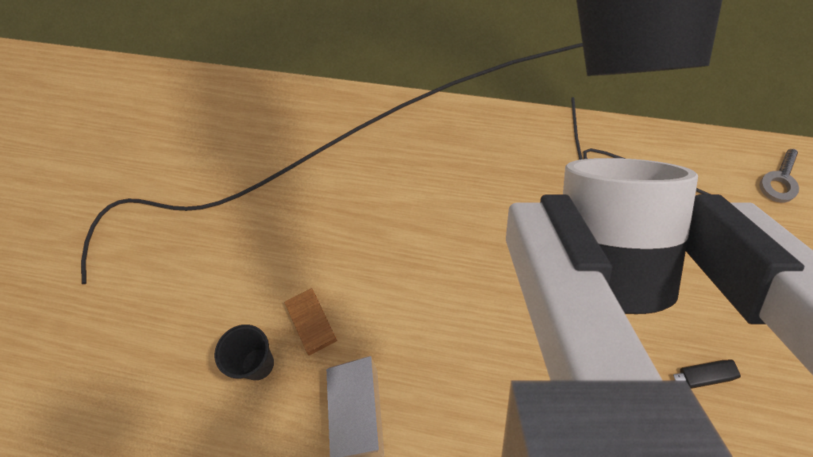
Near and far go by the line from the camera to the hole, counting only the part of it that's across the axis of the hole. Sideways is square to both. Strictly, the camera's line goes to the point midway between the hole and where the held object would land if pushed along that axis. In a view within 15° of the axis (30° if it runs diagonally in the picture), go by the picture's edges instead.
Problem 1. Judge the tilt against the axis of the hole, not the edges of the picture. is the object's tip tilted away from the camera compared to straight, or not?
no
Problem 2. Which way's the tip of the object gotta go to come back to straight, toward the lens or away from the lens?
Away
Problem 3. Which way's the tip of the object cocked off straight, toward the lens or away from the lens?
Toward
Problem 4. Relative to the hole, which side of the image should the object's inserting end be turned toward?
Left
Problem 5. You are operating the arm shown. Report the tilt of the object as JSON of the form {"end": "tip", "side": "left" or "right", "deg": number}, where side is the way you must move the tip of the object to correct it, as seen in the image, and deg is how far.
{"end": "tip", "side": "left", "deg": 6}
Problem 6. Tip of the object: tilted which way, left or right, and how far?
6° to the right
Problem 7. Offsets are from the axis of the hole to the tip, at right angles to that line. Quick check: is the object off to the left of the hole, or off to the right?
It's off to the right.
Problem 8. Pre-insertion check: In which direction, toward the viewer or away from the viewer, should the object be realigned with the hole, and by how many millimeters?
Away from the viewer, 17.2 mm
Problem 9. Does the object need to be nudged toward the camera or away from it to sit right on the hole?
Away from it
